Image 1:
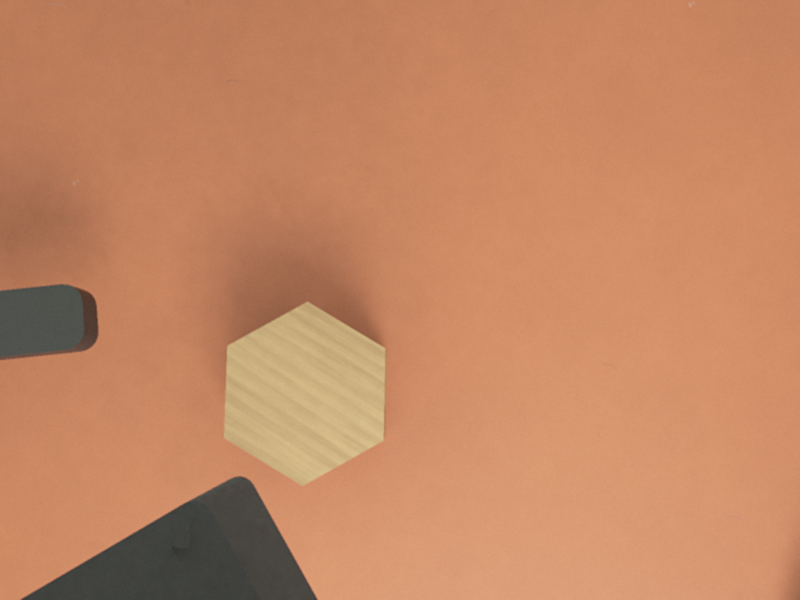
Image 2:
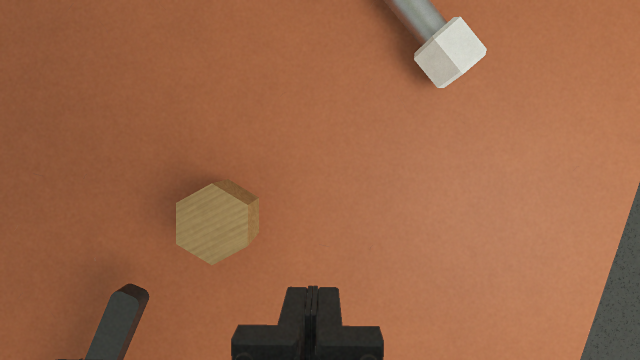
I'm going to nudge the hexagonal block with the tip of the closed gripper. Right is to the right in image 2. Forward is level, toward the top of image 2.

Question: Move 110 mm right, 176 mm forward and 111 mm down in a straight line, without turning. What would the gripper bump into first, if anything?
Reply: The dumbbell
